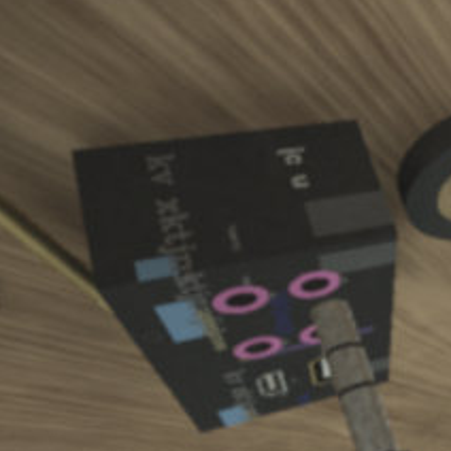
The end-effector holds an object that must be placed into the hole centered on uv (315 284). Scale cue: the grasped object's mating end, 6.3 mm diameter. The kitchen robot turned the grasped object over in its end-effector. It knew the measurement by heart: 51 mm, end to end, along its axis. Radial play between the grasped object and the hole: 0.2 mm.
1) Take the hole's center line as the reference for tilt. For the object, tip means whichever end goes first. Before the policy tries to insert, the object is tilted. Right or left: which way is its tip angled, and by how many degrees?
Left, 2 degrees
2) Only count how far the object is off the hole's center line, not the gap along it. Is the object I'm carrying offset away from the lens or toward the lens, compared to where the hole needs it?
It's offset toward the lens.
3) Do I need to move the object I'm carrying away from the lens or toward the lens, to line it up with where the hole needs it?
I need to move it away from the lens.
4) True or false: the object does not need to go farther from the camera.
False
